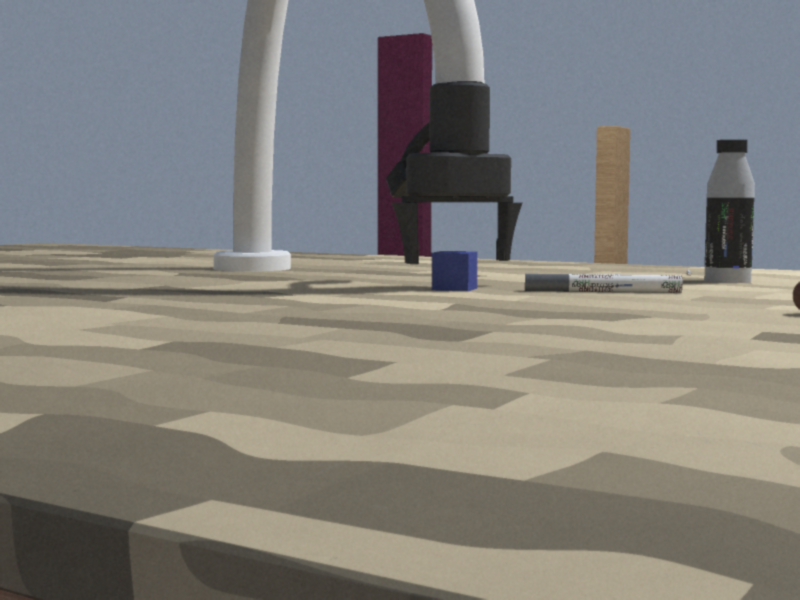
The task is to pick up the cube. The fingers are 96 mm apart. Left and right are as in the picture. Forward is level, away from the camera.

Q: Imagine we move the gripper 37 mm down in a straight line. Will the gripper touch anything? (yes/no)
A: yes
